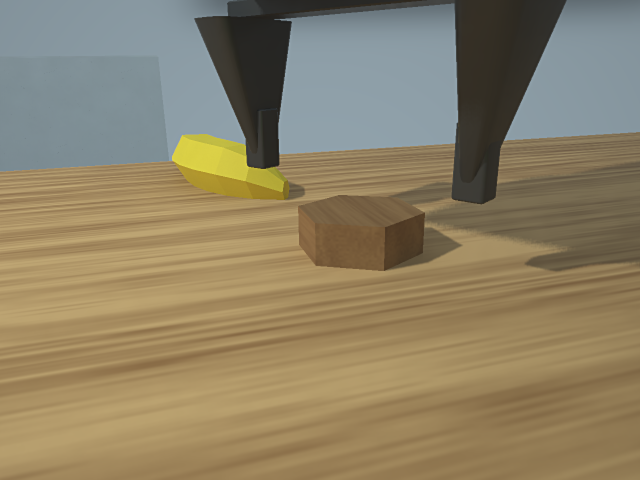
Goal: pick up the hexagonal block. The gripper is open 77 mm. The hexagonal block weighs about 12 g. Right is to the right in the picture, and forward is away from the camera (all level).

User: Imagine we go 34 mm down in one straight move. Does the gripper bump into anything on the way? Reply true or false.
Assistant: true
